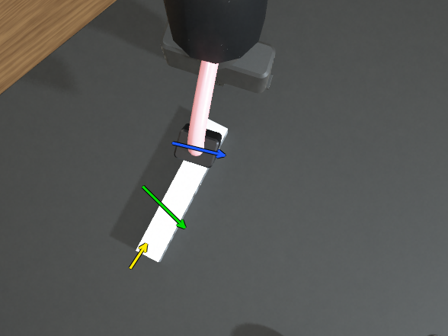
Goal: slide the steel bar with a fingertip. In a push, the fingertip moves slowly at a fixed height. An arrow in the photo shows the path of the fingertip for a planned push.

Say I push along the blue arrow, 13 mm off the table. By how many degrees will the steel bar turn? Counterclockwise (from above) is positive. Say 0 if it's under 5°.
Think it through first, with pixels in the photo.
The push goes from (173, 143) to (223, 155).
In the photo, it goes mostly right.
The center of mass is at (183, 189).
The push's line passes above the center of mass.
Pushing right, above the center of mass, turns it clockwise.
Answer: -25
